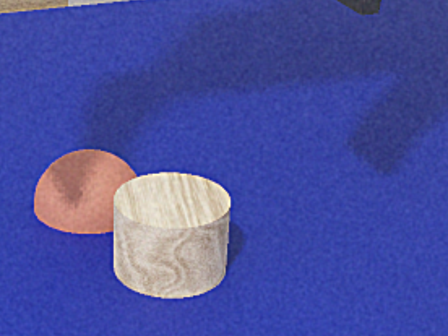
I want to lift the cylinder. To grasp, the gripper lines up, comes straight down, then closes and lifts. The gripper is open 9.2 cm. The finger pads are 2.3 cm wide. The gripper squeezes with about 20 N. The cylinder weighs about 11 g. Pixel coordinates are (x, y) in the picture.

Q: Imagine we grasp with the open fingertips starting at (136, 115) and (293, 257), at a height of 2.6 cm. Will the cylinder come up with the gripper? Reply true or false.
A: false
